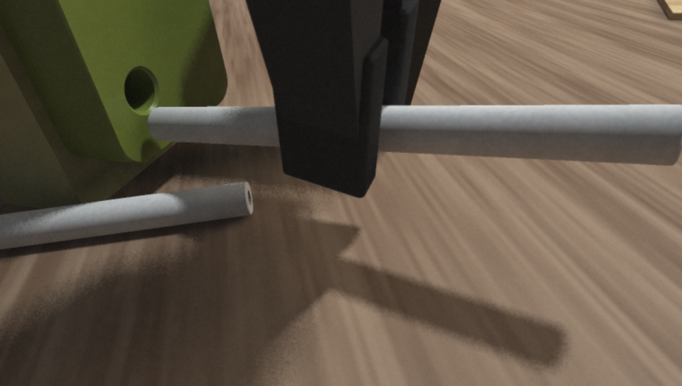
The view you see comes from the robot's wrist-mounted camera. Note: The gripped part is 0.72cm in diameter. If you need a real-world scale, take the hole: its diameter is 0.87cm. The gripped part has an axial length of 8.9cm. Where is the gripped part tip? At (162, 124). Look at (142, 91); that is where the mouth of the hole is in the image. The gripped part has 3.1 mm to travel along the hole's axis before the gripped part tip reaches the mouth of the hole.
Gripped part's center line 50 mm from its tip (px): (376, 128)
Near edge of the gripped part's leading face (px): (147, 123)
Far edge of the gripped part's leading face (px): (175, 124)
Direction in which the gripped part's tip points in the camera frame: [-0.88, -0.09, 0.47]
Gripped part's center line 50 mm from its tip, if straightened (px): (392, 139)
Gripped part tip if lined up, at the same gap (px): (155, 91)
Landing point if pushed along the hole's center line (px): (150, 123)
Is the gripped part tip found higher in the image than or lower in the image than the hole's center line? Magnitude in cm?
Lower, 0.67 cm
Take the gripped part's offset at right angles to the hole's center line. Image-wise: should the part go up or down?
Up
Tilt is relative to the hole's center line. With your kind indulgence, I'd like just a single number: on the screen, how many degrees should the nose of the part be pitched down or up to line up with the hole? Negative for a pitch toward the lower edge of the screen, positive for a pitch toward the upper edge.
+2°
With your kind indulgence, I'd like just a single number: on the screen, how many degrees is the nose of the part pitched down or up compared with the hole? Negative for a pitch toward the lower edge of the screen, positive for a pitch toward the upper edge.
-2°
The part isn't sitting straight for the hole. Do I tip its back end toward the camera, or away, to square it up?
Away
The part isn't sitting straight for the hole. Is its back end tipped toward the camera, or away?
Toward
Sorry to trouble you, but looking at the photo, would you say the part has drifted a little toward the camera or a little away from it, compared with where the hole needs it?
away
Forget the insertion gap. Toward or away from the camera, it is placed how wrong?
Too far away from the camera
